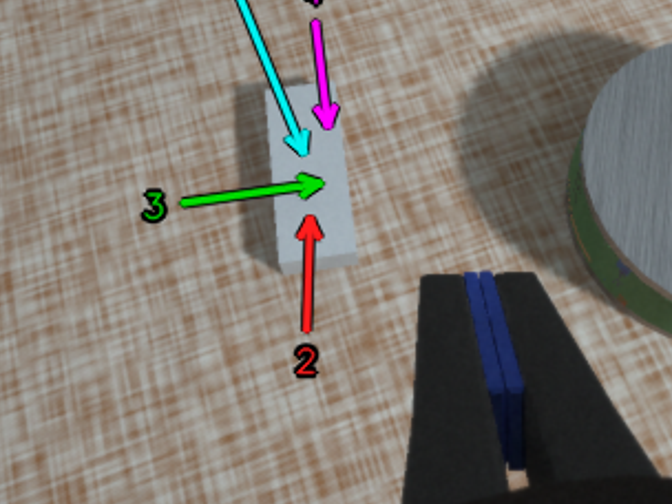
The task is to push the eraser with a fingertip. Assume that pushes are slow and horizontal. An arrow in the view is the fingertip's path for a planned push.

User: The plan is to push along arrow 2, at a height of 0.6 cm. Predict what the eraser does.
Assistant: It slides along with almost no turn.
